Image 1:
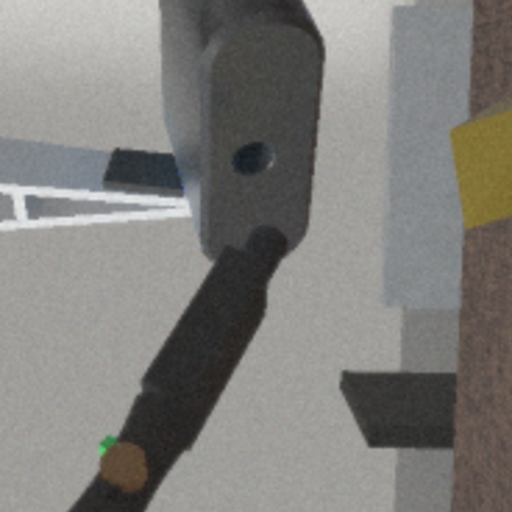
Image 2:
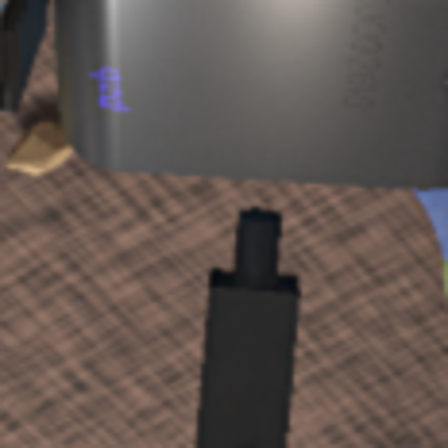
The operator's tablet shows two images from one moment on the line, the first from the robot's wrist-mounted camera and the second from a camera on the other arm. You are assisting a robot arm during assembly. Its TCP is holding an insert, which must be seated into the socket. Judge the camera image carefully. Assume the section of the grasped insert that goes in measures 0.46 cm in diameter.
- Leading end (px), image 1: (270, 239)
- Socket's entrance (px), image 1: (253, 159)
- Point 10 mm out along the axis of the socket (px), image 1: (274, 215)
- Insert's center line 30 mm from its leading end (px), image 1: (146, 448)
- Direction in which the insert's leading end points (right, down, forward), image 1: [0.42, -0.61, 0.67]
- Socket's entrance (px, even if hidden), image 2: (277, 130)
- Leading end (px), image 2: (260, 214)
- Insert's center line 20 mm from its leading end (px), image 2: (243, 408)
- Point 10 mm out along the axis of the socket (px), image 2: (272, 190)
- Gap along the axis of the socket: 13 mm
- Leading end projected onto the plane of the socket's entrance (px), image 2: (266, 139)
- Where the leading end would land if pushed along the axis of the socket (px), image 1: (244, 166)
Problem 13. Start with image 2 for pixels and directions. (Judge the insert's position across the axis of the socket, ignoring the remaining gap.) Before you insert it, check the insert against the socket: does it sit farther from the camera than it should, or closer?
Closer
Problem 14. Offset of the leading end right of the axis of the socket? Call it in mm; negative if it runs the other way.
-1
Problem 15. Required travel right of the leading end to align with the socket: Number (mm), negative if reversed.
1
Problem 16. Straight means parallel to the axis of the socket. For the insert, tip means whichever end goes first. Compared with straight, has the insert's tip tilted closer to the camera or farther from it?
Farther from the camera.
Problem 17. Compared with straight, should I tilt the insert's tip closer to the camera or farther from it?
Closer to the camera.
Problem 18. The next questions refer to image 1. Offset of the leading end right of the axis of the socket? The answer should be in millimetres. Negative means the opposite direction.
-1
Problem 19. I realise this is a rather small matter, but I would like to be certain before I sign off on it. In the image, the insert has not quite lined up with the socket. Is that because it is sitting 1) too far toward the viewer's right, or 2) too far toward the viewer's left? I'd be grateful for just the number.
2
